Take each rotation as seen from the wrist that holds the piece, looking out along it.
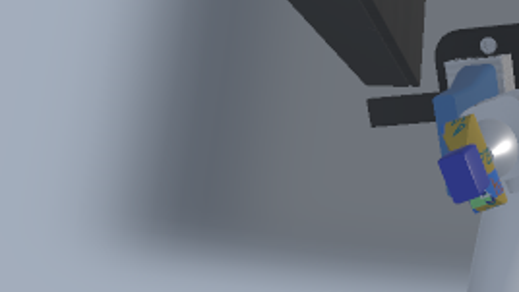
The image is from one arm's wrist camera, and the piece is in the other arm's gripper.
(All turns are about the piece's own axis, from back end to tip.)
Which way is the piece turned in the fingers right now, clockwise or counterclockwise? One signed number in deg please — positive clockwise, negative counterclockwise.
13.9
